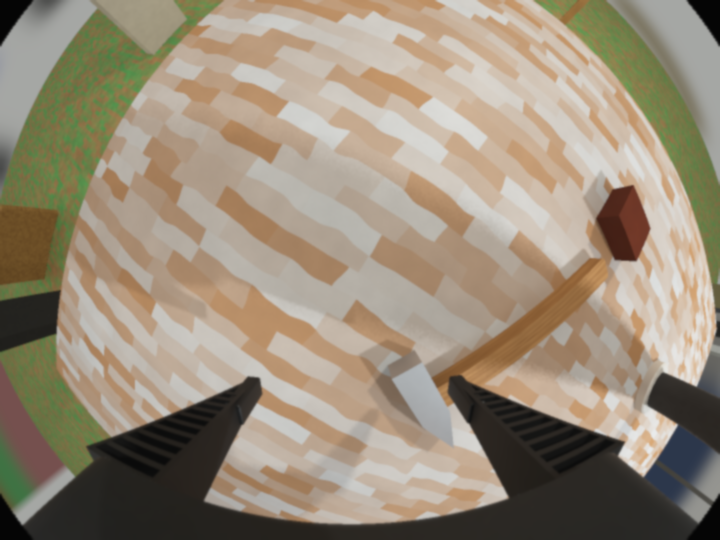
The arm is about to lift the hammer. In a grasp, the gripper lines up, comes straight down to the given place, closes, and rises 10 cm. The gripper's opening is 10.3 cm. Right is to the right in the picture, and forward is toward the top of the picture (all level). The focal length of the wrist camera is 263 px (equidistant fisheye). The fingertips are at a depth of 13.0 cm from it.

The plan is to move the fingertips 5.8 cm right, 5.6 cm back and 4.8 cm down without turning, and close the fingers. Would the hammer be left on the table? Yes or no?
No

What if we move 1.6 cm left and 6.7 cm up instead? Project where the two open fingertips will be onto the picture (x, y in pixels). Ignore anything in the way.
[173, 456] and [463, 475]
